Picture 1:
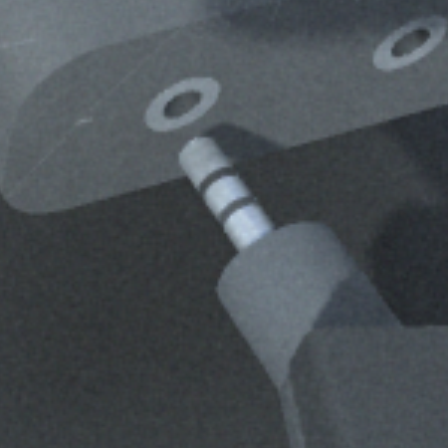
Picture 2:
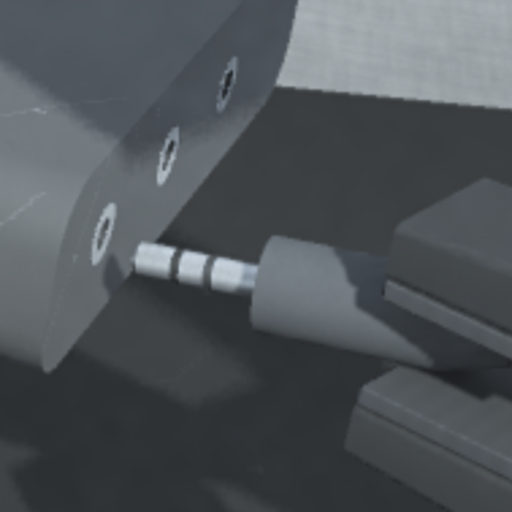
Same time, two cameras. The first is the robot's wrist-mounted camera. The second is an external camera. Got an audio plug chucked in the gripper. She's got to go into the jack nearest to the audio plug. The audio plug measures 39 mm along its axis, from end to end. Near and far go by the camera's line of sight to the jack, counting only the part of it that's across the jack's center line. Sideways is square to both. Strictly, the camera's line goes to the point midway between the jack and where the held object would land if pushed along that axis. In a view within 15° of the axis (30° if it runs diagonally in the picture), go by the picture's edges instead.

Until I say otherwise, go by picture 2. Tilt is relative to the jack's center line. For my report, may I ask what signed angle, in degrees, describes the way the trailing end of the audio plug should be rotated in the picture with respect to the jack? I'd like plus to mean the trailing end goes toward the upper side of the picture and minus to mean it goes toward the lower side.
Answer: -6°
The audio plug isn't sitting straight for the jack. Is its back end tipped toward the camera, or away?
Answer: Toward
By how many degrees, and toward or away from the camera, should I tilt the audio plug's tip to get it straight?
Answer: 3 degrees, toward the camera.
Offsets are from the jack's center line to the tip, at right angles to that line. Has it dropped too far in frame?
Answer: Yes
